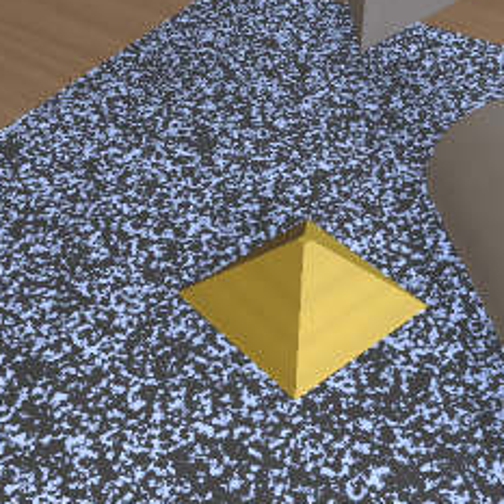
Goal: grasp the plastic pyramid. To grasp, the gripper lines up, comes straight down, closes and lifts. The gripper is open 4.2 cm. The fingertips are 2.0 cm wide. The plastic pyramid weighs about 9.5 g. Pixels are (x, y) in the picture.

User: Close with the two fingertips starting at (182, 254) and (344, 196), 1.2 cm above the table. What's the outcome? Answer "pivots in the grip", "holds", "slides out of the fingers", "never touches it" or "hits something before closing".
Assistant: slides out of the fingers
